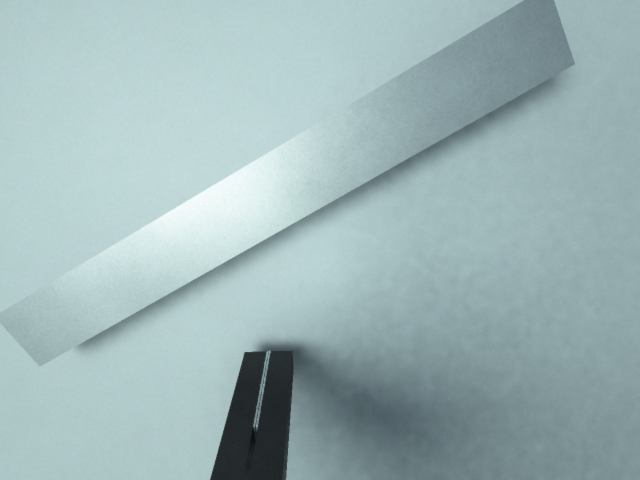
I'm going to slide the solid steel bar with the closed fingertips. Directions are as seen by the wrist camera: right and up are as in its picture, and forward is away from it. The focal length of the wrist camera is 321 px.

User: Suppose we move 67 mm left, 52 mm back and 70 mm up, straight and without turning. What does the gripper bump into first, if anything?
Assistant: Nothing
